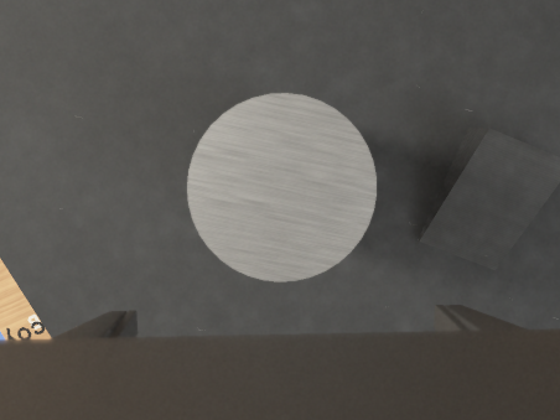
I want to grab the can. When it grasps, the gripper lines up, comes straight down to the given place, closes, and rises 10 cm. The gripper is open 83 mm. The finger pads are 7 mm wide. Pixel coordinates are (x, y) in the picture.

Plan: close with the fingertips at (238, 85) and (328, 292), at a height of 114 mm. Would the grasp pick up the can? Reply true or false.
true
